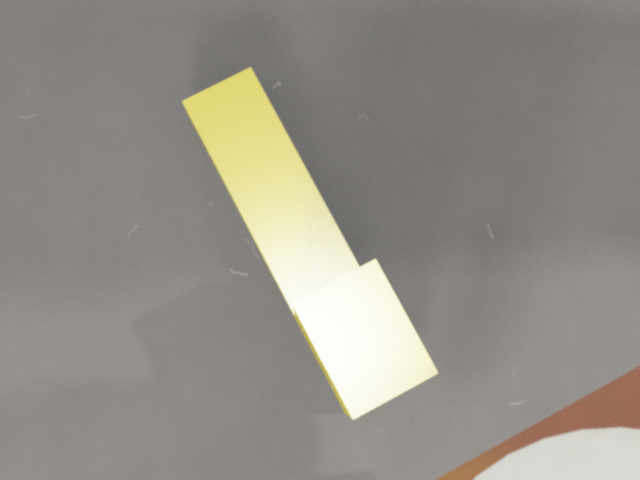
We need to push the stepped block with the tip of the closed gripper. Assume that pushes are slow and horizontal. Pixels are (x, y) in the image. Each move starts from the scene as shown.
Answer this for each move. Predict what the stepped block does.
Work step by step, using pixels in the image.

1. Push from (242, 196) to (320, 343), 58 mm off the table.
Center of mass: (323, 281)
Looking along the push, its line passes 11 mm right of the center of mass.
Pushing on the right turns it counterclockwise.
Answer: It slides, and turns counterclockwise by about 10° (seen from above).

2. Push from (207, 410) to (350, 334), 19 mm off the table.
Center of mass: (323, 281)
Looking along the push, its line passes 19 mm right of the center of mass.
Pushing on the right turns it counterclockwise.
Answer: It slides, and turns counterclockwise by about 20° (seen from above).

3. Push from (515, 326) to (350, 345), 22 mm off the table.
Center of mass: (323, 281)
Looking along the push, its line passes 22 mm left of the center of mass.
Pushing on the left turns it clockwise.
Answer: It slides, and turns clockwise by about 20° (seen from above).

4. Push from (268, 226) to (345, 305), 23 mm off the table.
Center of mass: (323, 281)
The line of the push goes through the center of mass.
That leaves almost no lever to turn it.
Answer: It slides along with almost no turn.

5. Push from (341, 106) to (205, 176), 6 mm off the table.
Center of mass: (323, 281)
Looking along the push, its line passes 55 mm right of the center of mass.
Pushing on the right turns it counterclockwise.
Answer: It slides, and turns counterclockwise by about 30° (seen from above).

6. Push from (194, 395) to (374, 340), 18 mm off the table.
Center of mass: (323, 281)
Looking along the push, its line passes 23 mm right of the center of mass.
Pushing on the right turns it counterclockwise.
Answer: It slides, and turns counterclockwise by about 25° (seen from above).
